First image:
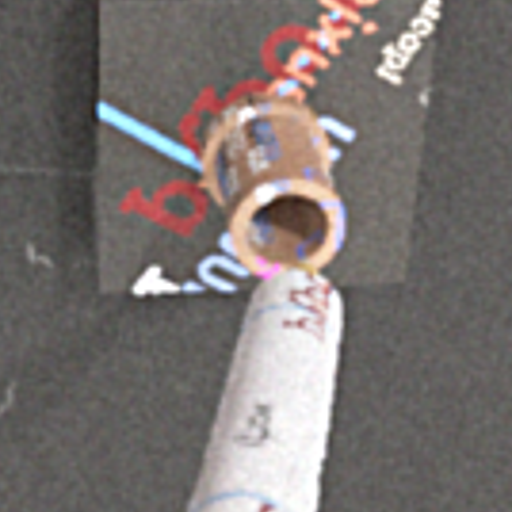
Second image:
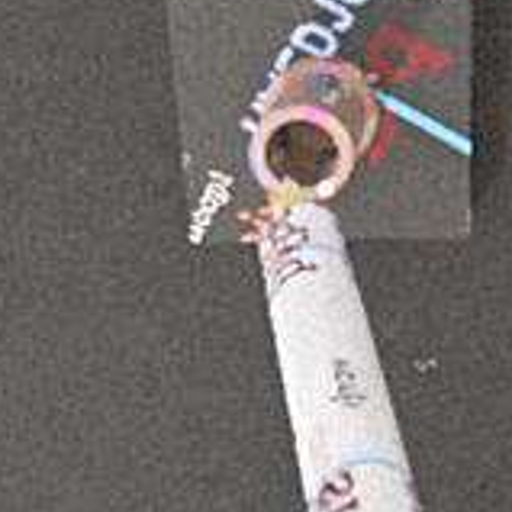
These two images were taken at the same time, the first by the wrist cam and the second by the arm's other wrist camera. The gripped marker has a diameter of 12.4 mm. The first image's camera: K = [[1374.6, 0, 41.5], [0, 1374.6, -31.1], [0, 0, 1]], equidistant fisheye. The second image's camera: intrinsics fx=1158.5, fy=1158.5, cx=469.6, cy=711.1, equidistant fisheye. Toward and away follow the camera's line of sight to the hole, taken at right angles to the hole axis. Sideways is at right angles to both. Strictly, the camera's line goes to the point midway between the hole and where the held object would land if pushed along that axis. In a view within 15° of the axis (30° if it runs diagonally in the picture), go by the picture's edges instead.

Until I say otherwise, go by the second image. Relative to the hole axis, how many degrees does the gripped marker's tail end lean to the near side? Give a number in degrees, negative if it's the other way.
-2

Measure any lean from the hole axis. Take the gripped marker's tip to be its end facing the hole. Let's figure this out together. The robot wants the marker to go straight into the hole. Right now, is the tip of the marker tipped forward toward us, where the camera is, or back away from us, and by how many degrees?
Forward toward us, 2 degrees.

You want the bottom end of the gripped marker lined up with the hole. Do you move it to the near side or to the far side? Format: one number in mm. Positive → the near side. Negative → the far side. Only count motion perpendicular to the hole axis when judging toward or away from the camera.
+1.1

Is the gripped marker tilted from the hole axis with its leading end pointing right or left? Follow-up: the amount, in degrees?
17 degrees left

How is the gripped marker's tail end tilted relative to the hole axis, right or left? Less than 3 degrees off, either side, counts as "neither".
right
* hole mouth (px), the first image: (288, 230)
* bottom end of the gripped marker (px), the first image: (305, 261)
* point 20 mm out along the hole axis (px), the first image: (310, 302)
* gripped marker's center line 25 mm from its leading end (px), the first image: (290, 332)
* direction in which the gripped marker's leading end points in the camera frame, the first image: [0.25, -0.17, 0.95]
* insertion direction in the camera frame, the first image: [0.00, -0.34, 0.94]
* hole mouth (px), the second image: (301, 154)
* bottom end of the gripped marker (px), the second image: (287, 180)
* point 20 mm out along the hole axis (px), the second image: (282, 196)
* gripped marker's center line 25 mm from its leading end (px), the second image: (306, 261)
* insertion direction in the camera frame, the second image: [0.02, -0.73, 0.68]
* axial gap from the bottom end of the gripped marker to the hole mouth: 10.4 mm
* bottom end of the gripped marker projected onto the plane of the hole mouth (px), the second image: (296, 159)
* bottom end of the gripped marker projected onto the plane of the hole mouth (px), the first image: (293, 225)

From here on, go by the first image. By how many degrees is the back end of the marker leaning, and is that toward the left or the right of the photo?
11°, toward the left.

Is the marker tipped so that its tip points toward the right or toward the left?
Its tip points toward the right.

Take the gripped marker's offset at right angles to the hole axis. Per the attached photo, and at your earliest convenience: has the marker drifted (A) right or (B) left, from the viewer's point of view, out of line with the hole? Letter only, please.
A

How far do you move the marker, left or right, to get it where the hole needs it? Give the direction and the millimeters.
1.0 mm left
